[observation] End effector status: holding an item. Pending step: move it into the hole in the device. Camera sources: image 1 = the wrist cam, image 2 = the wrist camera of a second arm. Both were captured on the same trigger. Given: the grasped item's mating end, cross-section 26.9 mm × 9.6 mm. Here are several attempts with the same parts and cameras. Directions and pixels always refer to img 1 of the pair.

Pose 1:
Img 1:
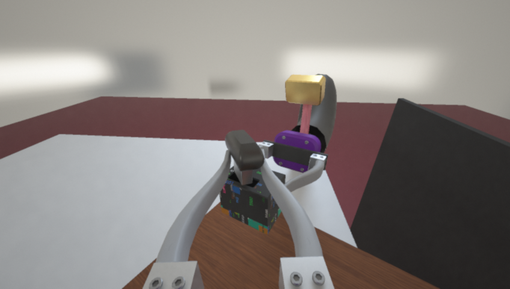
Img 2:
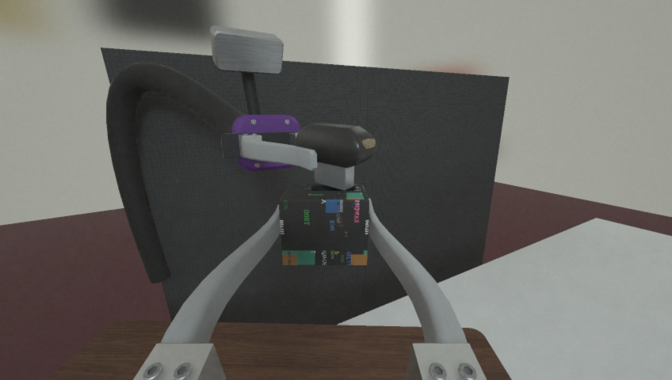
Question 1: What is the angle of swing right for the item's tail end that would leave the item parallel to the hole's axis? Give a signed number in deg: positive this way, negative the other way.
-3

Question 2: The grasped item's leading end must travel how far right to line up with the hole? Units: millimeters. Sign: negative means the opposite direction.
0

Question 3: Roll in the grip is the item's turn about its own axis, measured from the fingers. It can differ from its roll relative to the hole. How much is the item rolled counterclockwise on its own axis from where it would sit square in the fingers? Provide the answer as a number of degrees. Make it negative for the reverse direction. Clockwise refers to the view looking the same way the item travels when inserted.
19

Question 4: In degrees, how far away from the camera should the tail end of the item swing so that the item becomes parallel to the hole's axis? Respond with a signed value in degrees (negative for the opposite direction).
-4
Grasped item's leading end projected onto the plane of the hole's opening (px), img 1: (242, 178)

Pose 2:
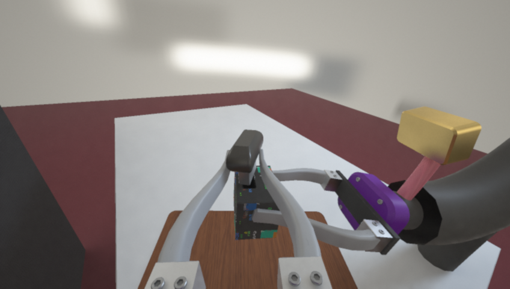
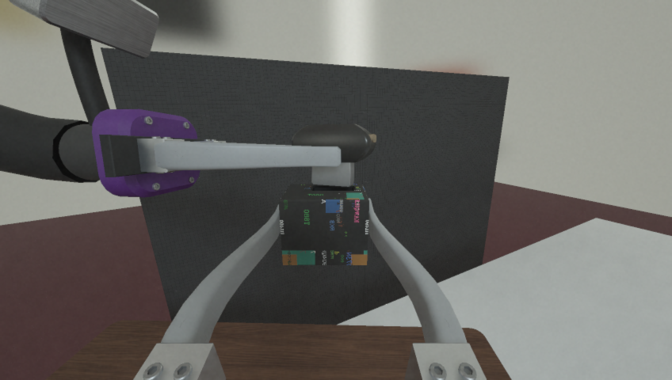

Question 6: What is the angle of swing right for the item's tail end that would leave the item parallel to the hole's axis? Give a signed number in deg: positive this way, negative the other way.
6

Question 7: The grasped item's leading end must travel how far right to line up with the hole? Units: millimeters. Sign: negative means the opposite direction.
0

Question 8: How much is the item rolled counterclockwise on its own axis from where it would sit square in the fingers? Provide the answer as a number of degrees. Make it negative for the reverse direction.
-14

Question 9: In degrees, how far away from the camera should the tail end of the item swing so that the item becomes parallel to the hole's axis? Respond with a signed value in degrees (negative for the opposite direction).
0
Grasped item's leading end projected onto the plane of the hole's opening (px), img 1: (247, 177)

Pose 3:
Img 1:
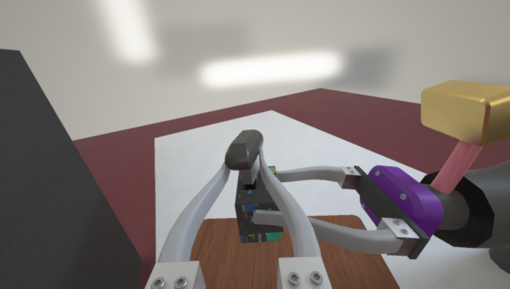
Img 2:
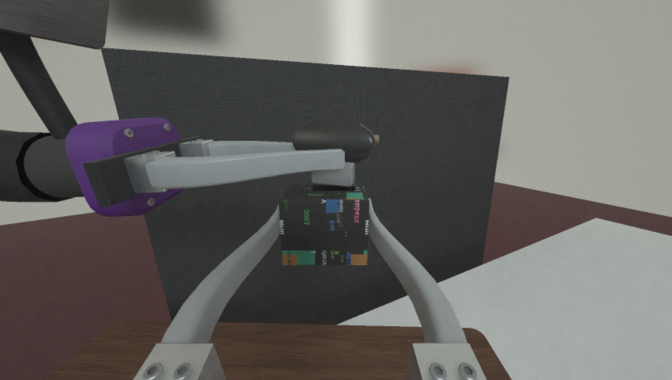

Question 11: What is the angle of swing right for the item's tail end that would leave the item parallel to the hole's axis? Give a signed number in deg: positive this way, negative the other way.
4

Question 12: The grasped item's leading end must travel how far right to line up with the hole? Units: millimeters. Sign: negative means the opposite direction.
-2

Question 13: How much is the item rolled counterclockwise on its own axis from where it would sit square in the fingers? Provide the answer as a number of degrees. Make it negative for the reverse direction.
-15

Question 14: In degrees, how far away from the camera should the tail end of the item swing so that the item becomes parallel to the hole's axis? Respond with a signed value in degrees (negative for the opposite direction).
-3
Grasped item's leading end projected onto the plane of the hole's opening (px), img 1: (251, 179)

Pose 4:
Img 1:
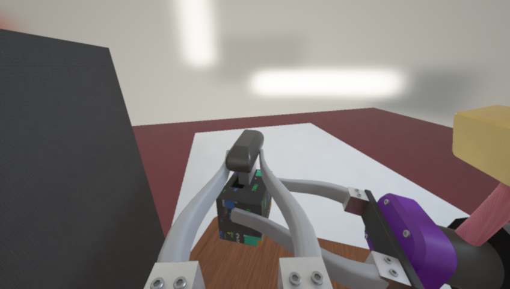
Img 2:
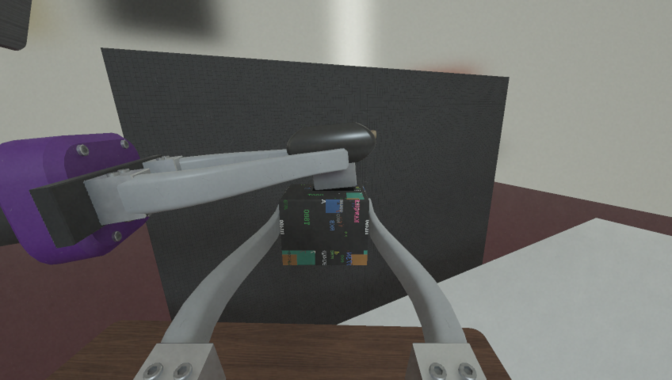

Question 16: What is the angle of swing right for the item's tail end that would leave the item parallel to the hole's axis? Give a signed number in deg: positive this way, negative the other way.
1

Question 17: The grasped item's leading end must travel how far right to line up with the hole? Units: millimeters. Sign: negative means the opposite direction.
-6

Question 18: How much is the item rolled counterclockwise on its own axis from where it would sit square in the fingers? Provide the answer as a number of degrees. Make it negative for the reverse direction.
-15

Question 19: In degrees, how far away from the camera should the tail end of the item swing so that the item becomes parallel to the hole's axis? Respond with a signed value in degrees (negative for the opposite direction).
6
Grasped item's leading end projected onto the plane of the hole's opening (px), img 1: (248, 178)
